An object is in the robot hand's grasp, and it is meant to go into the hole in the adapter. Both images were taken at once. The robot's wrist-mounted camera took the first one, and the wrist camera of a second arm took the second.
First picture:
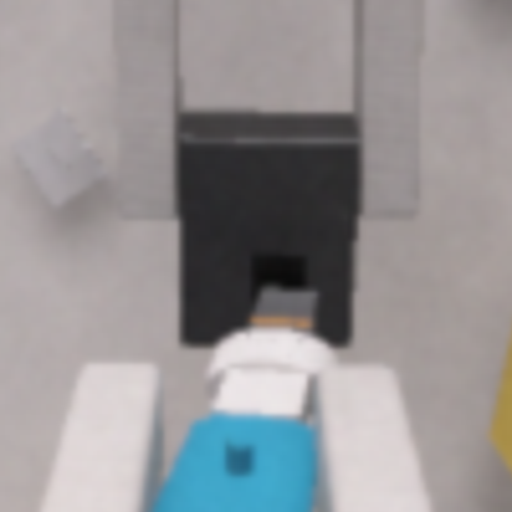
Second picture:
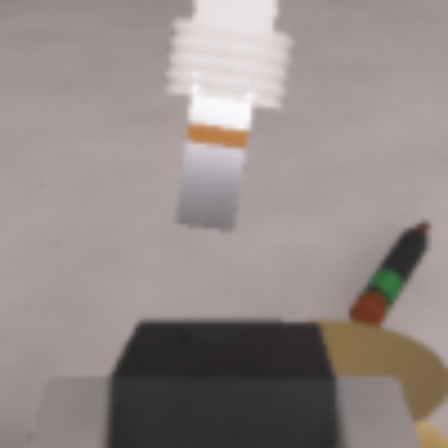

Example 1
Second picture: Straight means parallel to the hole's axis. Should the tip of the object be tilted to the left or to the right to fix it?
The tip should be tilted to the right.
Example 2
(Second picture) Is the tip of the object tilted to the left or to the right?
The tip is tilted to the left.
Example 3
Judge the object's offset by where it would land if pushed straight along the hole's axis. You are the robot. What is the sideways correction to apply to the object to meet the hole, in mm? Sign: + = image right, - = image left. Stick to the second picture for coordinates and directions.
+1.3 mm
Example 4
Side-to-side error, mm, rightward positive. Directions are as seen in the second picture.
-1.3 mm
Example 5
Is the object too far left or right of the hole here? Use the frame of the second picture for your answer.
left
